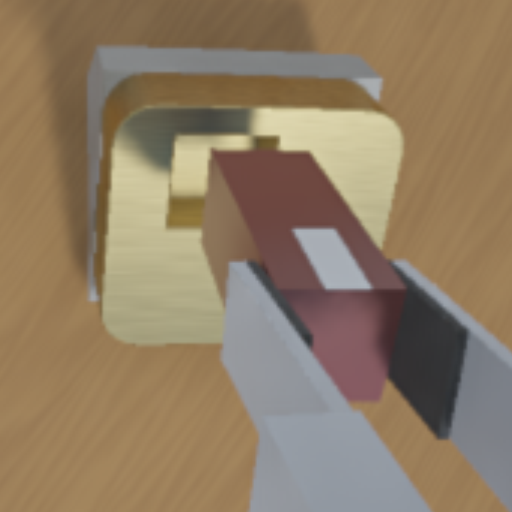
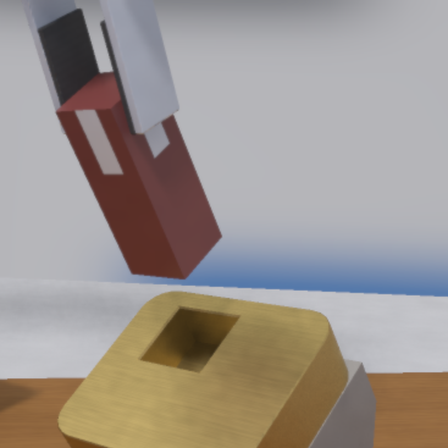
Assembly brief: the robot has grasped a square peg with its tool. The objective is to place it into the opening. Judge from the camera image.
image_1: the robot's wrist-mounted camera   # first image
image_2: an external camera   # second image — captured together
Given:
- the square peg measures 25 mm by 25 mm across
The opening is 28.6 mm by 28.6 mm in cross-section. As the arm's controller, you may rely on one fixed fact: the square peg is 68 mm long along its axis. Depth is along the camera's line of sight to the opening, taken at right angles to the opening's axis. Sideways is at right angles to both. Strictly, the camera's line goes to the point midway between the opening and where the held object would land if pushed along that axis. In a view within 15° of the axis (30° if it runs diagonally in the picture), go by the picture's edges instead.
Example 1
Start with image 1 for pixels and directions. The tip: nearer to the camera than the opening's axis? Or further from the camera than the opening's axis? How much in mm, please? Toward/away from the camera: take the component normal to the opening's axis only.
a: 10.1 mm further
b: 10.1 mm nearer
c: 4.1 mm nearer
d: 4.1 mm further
b
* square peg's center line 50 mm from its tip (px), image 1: (307, 299)
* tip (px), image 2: (176, 255)
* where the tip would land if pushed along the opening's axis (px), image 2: (205, 316)
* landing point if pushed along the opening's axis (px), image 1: (228, 144)
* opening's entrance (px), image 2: (188, 337)
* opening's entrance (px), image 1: (222, 183)
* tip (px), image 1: (254, 197)

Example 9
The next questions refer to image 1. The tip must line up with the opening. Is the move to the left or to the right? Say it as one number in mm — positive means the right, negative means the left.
-6.3

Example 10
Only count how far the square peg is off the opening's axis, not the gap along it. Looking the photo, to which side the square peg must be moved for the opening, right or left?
Left

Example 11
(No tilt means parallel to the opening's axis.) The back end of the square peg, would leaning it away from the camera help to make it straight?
Yes

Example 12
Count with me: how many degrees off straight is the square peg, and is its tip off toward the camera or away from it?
4 degrees, away from the camera.

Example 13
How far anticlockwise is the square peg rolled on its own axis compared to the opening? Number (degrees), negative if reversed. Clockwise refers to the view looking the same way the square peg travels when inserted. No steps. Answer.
0
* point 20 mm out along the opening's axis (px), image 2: (169, 298)
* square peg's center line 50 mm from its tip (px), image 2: (125, 137)
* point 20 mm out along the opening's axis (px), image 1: (237, 218)

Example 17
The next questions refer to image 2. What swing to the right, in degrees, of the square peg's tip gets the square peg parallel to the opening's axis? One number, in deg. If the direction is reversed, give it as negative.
2

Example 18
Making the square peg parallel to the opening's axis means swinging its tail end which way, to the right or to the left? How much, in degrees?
left, 2°
